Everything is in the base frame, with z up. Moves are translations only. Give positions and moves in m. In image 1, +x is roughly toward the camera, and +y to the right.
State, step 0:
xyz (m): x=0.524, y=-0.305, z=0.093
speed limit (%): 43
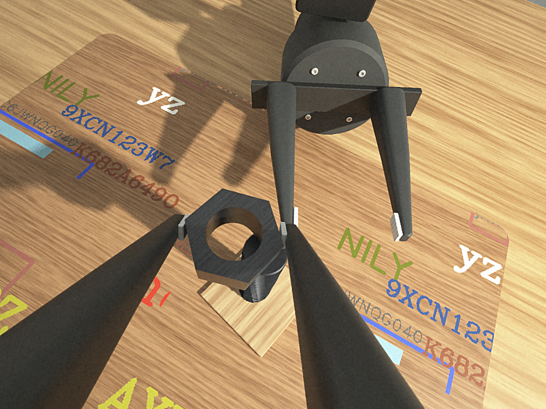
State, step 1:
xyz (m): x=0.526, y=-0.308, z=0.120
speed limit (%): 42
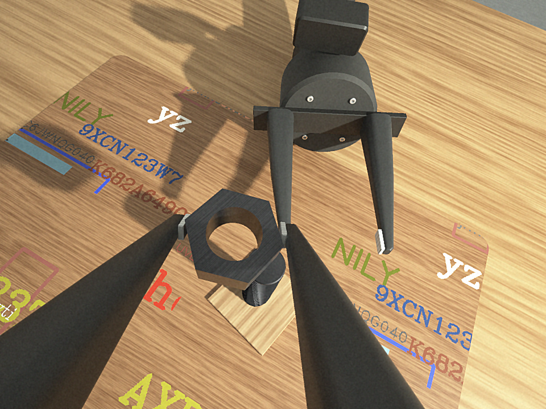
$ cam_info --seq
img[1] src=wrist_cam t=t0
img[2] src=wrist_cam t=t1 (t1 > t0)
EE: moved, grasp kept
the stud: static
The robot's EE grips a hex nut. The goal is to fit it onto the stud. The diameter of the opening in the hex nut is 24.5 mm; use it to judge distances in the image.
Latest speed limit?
42%
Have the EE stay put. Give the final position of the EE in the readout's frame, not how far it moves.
x=0.526, y=-0.308, z=0.120
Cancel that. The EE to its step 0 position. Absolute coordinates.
x=0.524, y=-0.305, z=0.093
